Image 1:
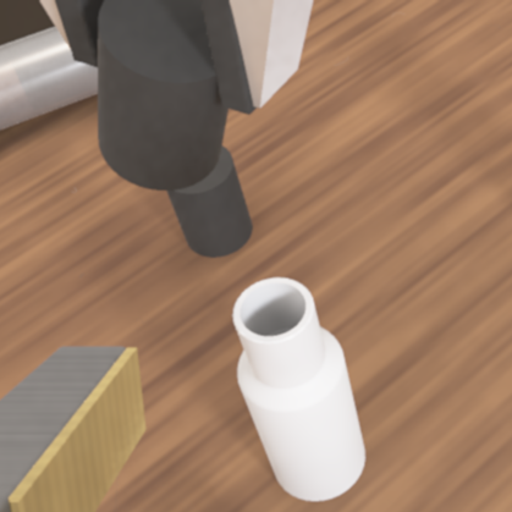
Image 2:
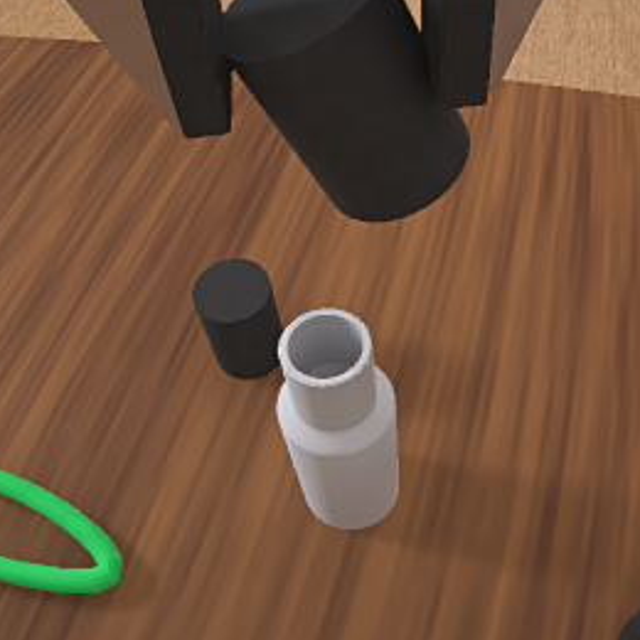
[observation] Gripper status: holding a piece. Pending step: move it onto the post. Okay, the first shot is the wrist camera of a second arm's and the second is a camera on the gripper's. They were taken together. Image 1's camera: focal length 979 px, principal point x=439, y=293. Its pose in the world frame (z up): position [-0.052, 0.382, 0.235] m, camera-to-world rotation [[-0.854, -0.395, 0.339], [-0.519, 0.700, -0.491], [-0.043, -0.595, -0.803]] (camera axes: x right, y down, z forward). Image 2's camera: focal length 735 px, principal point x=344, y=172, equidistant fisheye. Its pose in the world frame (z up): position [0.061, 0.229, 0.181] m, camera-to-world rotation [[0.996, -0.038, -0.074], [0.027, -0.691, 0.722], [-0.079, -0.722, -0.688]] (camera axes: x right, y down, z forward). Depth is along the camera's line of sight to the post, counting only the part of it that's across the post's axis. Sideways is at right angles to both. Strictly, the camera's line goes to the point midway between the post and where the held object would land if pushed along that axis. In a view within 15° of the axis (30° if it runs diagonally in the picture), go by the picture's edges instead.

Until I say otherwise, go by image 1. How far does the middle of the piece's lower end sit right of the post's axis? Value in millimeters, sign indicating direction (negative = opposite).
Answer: -9.9

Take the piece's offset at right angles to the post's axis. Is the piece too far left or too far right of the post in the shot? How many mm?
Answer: Left, 9.9 mm

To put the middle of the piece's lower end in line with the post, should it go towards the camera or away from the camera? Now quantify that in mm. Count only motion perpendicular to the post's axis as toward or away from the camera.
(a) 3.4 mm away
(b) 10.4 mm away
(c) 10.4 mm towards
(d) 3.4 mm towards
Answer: c

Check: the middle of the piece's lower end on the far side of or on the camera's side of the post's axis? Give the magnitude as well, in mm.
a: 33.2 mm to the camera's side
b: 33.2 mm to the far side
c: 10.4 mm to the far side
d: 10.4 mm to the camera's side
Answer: c

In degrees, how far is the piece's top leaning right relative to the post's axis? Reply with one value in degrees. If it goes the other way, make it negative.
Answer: 15

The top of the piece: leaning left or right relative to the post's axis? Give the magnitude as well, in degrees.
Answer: 15° right

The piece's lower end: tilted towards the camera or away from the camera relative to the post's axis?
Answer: away

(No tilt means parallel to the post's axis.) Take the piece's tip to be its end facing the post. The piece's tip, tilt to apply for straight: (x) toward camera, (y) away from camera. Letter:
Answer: x

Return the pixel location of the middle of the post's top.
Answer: x=273, y=309

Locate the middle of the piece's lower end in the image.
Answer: x=160, y=141

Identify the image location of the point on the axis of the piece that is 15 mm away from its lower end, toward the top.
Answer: x=165, y=88

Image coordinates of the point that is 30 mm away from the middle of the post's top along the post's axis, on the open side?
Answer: x=244, y=215

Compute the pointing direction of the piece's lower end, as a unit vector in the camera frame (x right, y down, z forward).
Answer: [-0.29, 0.46, 0.84]

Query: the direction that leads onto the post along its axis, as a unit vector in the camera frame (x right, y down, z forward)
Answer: [0.04, 0.59, 0.80]

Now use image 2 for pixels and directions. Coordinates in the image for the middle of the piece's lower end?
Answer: x=397, y=160

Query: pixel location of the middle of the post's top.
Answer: x=324, y=345

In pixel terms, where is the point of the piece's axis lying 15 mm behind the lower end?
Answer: x=351, y=84

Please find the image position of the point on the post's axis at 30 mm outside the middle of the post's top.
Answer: x=305, y=237

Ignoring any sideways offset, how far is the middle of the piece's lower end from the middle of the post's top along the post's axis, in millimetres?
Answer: 43.6 mm

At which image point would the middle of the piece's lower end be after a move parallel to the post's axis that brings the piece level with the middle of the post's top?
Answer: x=403, y=336

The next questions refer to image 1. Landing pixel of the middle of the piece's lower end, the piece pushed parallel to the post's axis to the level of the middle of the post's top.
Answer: x=215, y=287
